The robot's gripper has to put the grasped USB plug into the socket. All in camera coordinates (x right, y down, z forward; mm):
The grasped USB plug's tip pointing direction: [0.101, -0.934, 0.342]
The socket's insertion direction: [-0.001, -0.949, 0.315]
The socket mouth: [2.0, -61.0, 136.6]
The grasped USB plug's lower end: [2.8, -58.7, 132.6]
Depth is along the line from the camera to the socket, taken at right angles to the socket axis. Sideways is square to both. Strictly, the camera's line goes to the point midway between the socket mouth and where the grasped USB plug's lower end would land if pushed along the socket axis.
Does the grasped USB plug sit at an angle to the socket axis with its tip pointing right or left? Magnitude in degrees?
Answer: Right, 6°

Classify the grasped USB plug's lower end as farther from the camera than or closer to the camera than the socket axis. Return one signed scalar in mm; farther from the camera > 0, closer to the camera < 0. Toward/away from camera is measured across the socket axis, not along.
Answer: -3

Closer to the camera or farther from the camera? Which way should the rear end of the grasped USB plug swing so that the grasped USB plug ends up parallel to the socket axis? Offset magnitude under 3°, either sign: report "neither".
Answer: neither

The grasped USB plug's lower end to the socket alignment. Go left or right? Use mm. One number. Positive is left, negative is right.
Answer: 1
